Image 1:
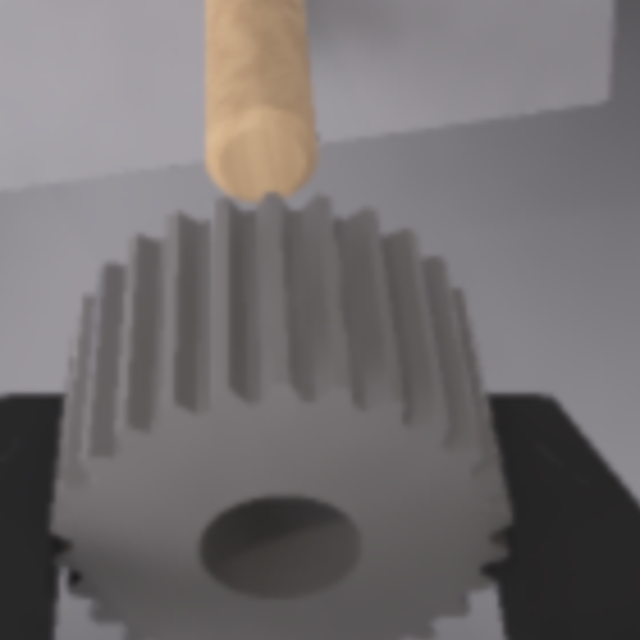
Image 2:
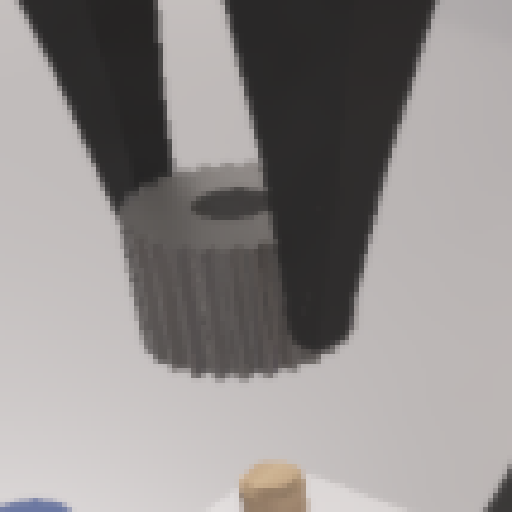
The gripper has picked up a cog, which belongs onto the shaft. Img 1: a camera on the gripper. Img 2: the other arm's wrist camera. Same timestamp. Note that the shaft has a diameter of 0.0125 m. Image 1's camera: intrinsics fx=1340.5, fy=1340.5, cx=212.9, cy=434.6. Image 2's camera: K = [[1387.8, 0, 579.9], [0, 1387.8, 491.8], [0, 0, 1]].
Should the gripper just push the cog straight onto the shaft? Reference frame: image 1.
Yes. It's lined up and straight, so guide it straight on.
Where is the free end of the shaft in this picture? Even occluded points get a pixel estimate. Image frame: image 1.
(262, 164)
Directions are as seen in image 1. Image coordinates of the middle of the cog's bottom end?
(271, 356)
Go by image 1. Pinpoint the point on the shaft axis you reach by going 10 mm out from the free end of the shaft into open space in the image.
(264, 219)
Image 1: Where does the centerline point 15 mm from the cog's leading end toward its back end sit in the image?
(276, 475)
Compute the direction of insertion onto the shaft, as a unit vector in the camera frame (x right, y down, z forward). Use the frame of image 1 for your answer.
[0.00, -0.72, 0.70]
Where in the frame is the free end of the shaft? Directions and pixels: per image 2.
(270, 474)
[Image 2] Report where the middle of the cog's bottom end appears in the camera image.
(250, 326)
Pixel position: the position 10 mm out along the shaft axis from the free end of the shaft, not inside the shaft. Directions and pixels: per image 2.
(264, 430)
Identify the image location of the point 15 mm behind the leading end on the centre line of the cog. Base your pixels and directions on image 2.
(239, 248)
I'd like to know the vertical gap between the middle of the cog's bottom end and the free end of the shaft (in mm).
31.5
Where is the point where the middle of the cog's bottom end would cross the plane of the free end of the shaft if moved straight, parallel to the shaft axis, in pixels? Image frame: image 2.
(272, 474)
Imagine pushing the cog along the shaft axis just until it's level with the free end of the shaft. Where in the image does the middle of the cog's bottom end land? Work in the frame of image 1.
(262, 161)
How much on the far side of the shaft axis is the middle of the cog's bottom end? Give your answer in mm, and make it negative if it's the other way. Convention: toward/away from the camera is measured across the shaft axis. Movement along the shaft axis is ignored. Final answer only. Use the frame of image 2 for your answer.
0.2
